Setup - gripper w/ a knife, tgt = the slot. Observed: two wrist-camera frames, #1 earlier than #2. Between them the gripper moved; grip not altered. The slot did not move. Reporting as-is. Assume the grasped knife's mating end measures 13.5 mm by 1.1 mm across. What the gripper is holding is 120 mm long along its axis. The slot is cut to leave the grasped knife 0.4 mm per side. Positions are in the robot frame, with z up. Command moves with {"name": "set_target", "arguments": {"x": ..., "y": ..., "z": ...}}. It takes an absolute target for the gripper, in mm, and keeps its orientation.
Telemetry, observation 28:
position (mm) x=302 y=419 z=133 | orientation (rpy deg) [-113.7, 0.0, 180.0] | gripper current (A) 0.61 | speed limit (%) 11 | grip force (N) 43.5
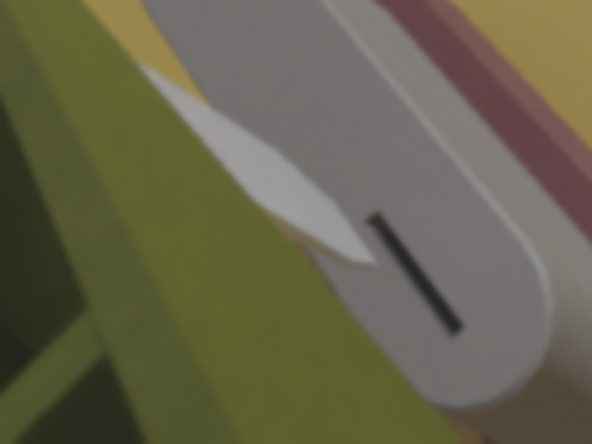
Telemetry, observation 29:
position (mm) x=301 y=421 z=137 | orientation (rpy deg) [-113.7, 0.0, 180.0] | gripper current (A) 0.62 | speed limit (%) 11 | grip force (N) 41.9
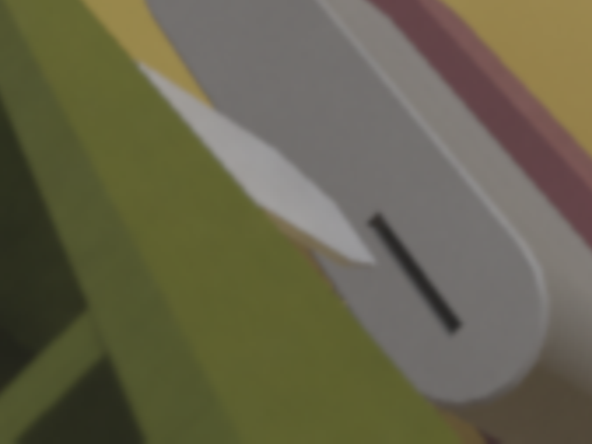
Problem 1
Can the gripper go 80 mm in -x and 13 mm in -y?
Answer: {"name": "set_target", "arguments": {"x": 221, "y": 408, "z": 137}}
